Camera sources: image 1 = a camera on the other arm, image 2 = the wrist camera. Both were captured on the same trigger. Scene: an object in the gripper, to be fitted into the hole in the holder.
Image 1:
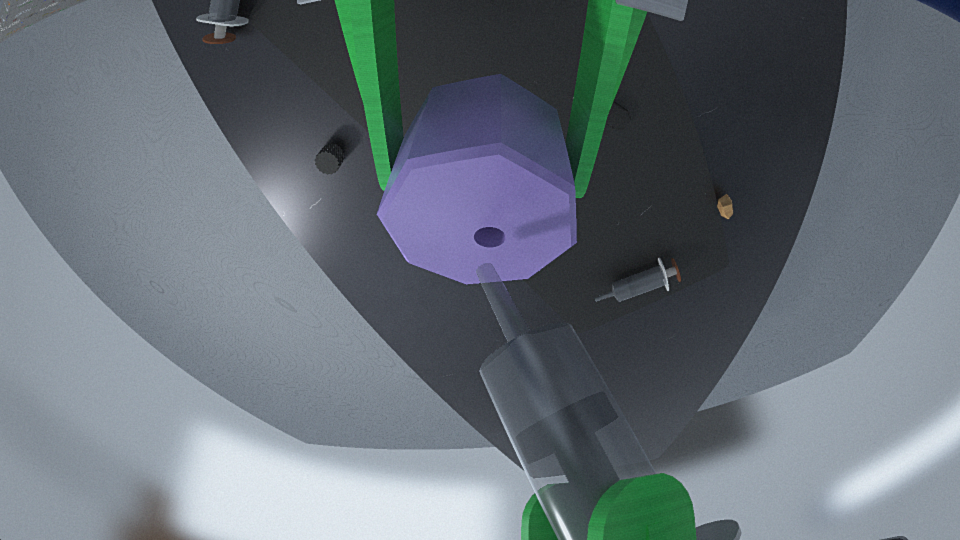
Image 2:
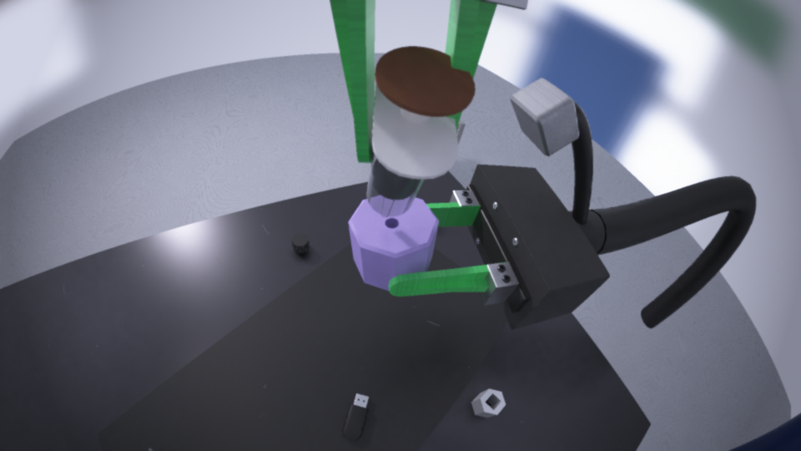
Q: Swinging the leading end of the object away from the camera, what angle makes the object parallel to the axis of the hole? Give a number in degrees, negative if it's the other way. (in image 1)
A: -3
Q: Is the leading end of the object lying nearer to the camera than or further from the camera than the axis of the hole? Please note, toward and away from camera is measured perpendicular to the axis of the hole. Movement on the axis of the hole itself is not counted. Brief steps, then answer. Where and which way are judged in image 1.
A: Image 1: leading end at (484, 269), hole at (489, 237)
Image 2: leading end at (384, 213), hole at (391, 223)
Let g be the gap along the axis, d the offset away from image 1's camera, and s the offset to the right in image 1
s ≈ -1.0 mm
In image 1 it looks 8.0 mm out along the axis: 0.76 g + 0.64 d = 8.0
In image 2 it looks -4.1 mm across the axis (right is positive): -0.98 d + 0.2 s = -4.1
Solving: g = 7.2 mm, d = 4.0 mm
Answer: further
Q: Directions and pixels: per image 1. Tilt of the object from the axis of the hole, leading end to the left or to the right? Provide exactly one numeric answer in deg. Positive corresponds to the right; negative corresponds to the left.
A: -24
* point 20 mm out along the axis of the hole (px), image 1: (487, 306)
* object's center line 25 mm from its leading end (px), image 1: (528, 354)
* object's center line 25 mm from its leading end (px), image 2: (390, 194)
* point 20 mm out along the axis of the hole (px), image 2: (392, 196)
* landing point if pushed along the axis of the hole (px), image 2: (384, 222)
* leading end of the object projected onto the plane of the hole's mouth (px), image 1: (485, 247)
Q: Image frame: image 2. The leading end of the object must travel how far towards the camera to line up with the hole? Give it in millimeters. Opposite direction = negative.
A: 0.3
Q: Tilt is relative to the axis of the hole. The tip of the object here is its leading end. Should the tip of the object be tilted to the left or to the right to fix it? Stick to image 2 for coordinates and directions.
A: The tip should be tilted to the right.
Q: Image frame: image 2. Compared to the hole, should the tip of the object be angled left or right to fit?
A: Right.
